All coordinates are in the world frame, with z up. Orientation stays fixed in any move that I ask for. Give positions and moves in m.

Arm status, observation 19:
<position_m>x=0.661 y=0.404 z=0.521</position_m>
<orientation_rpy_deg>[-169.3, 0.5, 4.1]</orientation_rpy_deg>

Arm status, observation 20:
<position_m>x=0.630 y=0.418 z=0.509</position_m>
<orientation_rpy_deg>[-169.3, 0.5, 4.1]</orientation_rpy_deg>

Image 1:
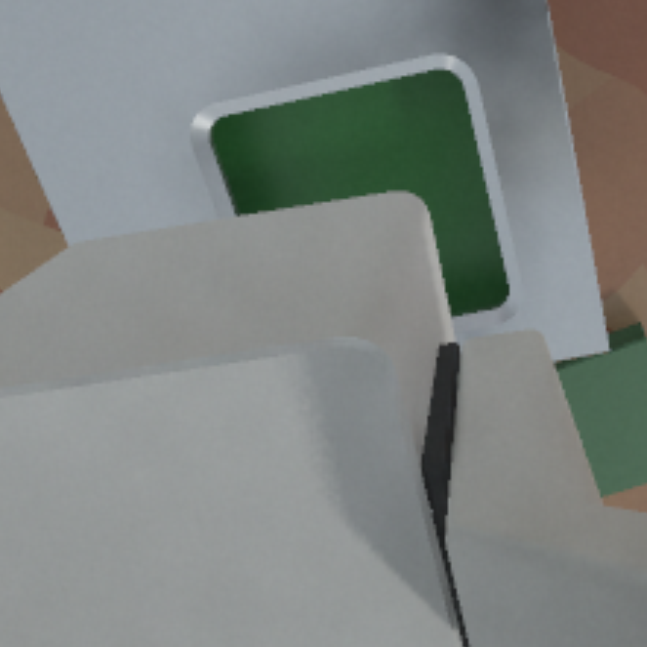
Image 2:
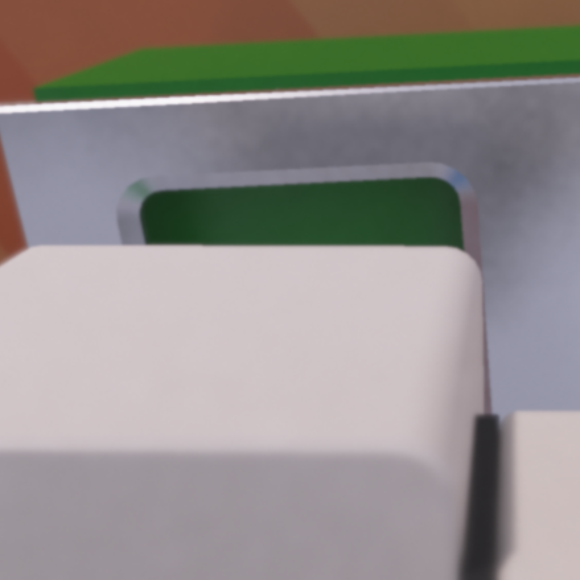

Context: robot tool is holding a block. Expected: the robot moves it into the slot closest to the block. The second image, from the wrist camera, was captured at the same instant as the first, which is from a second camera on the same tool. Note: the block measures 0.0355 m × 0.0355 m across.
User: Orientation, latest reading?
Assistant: [-169.3, 0.5, 4.1]

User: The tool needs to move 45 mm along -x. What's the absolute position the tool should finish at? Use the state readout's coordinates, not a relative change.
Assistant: x=0.585 y=0.418 z=0.509
